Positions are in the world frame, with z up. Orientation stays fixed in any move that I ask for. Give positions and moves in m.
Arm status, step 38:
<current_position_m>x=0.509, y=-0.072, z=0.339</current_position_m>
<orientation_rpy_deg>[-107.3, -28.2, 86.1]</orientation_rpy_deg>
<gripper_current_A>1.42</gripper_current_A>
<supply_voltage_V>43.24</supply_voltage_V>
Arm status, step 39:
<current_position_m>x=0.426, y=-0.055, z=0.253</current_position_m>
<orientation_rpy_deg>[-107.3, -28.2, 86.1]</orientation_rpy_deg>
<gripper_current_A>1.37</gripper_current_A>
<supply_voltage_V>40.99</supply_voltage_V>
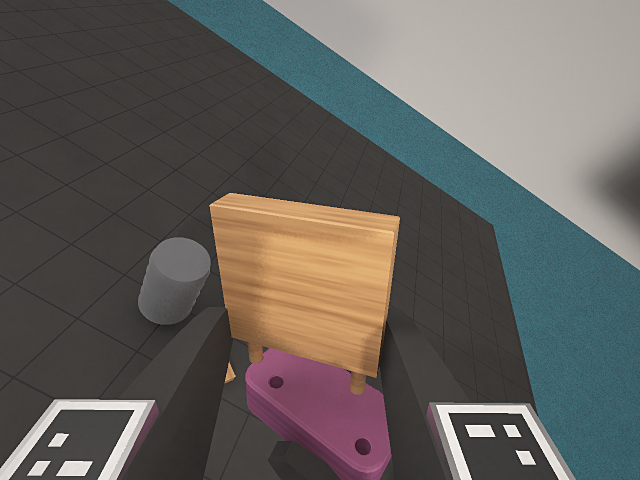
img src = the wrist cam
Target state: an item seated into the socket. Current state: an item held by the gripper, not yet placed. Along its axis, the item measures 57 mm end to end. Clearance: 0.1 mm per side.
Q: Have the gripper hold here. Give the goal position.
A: x=0.426, y=-0.055, z=0.253
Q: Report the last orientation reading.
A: [-107.3, -28.2, 86.1]
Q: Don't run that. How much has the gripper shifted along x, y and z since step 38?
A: x=-0.083, y=0.017, z=-0.086
